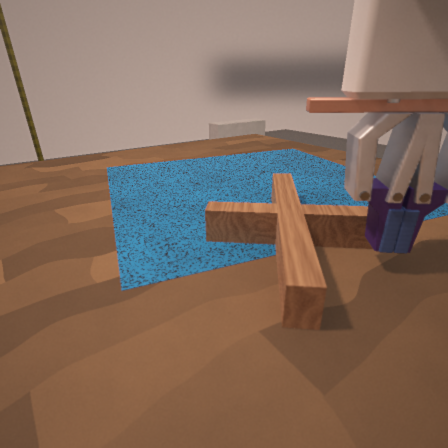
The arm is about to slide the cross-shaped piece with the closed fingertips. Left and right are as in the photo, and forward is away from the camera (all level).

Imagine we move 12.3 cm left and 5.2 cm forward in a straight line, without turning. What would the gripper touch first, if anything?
The cross-shaped piece
